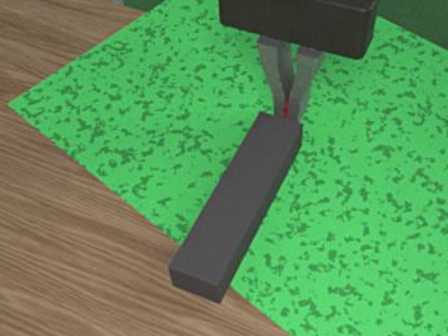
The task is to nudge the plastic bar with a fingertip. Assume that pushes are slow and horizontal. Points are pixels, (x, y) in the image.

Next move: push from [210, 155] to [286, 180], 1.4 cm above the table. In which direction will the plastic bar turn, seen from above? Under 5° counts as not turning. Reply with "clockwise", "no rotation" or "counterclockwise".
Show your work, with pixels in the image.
In the image, it goes mostly right.
The center of mass is at [241, 200].
The push's line passes above the center of mass.
Pushing right, above the center of mass, turns it clockwise.
Answer: clockwise
